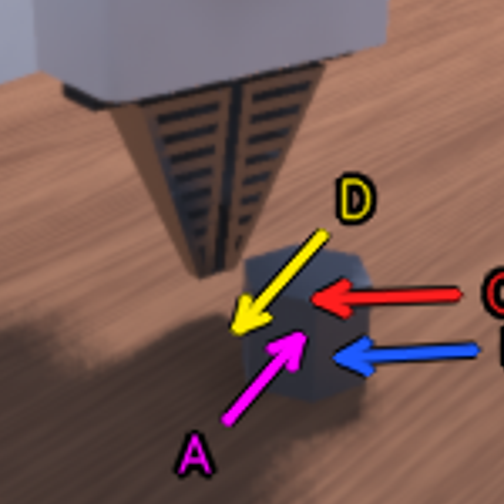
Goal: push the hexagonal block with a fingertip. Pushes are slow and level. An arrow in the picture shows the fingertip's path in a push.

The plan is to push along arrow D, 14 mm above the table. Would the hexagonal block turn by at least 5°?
Yes.
